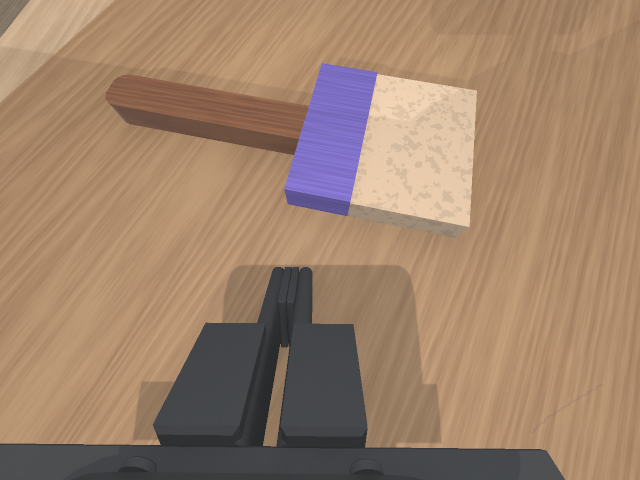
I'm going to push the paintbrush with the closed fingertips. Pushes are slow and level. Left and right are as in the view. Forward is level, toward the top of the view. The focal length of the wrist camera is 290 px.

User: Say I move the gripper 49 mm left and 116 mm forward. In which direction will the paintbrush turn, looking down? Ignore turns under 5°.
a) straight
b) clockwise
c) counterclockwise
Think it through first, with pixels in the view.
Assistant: The push goes from (293, 288) to (201, 54).
In the view, it goes mostly up.
The center of mass is at (327, 135).
The push's line passes left of the center of mass.
Pushing up, left of the center of mass, turns it clockwise.
Answer: b
